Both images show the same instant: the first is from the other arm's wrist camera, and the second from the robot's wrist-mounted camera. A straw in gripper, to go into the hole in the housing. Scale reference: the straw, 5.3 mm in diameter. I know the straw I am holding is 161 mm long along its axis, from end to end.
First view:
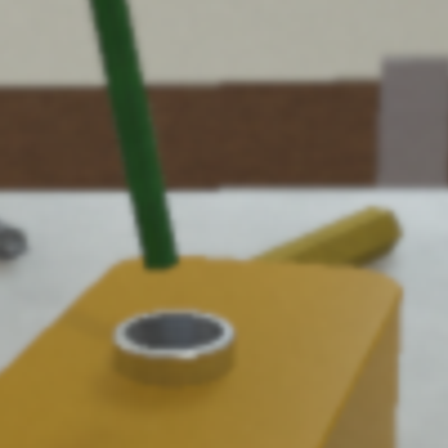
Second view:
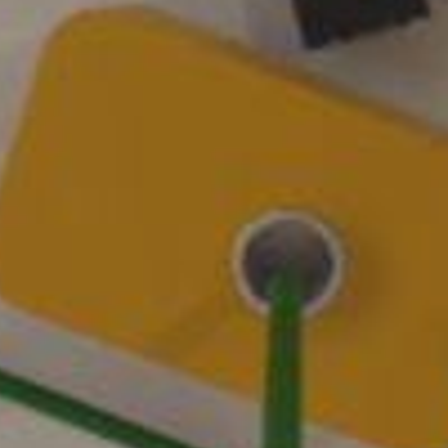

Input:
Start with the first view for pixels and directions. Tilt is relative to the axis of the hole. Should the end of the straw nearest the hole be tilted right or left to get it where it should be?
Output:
left

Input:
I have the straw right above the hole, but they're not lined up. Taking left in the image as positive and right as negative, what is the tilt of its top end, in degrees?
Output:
9°

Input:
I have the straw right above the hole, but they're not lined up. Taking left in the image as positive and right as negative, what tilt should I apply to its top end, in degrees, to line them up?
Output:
-9°

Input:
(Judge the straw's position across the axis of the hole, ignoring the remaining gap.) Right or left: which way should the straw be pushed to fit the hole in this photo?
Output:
It should be pushed to the right.
